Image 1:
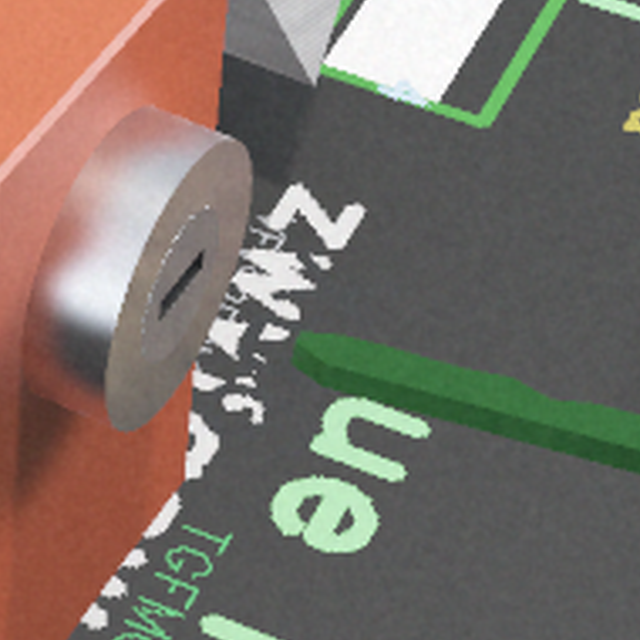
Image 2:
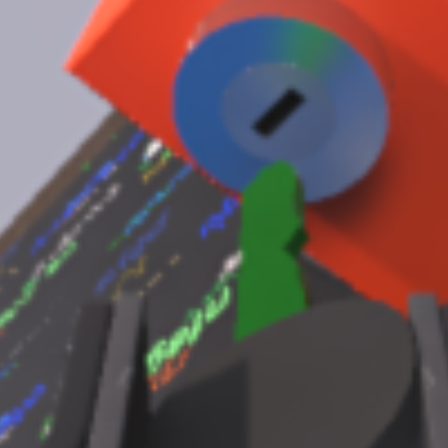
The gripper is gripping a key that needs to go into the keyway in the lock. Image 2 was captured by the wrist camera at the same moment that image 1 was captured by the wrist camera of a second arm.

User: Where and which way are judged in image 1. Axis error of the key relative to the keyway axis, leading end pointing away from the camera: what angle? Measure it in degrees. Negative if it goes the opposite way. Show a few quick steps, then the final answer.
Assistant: If it were straight, the key would be seen about 75° from end-on
It's seen about 84° from end-on
Its tail end leans 84 - 75 = 9° away from the camera, so its leading end points toward the camera
So: -9
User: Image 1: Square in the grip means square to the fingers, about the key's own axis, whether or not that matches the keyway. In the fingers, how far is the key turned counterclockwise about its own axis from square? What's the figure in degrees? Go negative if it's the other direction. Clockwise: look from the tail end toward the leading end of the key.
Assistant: 30
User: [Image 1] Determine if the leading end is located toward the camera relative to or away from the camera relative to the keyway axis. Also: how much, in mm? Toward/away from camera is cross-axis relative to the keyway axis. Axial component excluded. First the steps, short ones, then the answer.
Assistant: Image 1: leading end at (295, 347), keyway at (180, 285)
Image 2: leading end at (276, 171), keyway at (278, 113)
Let g be the gap along the axis, d the offset away from image 1's camera, and s the offset downward in image 1
s ≈ 1.0 mm
In image 1 it looks 10.0 mm out along the axis: 0.95 g + 0.3 d = 10.0
In image 2 it looks 1.4 mm across the axis (right is positive): 0.95 d + 0.31 s = 1.4
Solving: g = 10.2 mm, d = 1.1 mm
So: 1.1 mm away
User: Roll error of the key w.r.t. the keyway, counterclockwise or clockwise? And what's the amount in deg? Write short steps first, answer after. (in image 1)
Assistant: Across its leading end, its midline runs from (293, 358) to (297, 336)
Matched to the keyway, that would run from (294, 356) to (297, 339)
So it's rolled about 20° clockwise
So: 20° clockwise
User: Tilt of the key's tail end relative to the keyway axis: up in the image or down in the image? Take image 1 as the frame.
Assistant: Up
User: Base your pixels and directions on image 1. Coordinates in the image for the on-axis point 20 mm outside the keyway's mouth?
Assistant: (414, 383)
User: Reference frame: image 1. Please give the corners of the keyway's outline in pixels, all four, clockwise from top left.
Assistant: (203, 247), (201, 268), (157, 324), (159, 302)
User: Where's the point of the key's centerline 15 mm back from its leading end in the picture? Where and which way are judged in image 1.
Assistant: (485, 400)
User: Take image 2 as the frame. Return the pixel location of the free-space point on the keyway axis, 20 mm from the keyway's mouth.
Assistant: (249, 217)
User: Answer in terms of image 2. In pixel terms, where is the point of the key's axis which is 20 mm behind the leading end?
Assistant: (276, 264)
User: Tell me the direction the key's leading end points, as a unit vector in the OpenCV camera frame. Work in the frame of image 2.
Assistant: [0.00, -0.32, 0.95]
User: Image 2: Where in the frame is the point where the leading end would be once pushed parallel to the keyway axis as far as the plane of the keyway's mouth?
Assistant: (289, 120)
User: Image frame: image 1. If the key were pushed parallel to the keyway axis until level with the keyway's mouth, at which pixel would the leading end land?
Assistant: (180, 299)
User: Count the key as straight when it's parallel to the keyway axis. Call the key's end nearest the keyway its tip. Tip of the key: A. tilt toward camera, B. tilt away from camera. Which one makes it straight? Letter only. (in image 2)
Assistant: A
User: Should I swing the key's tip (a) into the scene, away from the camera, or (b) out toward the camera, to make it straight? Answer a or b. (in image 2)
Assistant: b
